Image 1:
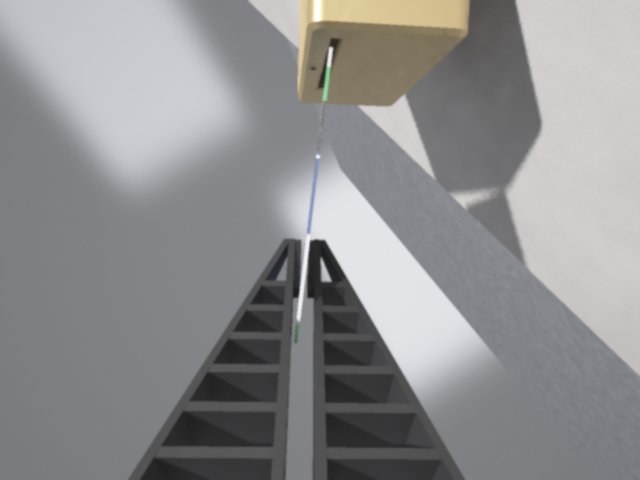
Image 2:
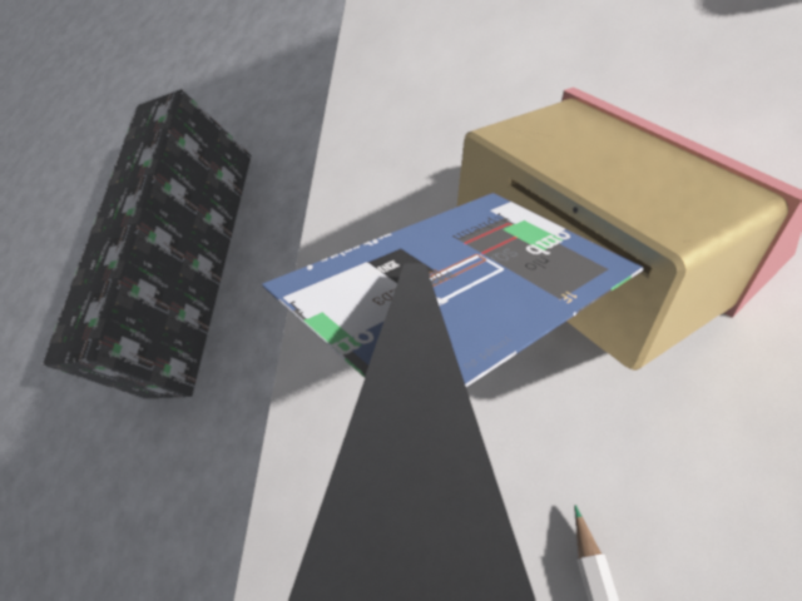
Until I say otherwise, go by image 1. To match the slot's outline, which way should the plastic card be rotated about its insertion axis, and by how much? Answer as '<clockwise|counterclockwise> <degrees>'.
clockwise 3
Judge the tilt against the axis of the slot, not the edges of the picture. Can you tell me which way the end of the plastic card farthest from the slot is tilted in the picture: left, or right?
Left
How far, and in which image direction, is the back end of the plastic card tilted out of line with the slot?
5° to the left
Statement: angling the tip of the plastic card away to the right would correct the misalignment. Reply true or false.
false
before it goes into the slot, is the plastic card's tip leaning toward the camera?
no
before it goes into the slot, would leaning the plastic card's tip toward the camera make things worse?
no
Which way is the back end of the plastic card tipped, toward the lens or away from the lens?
Toward the lens
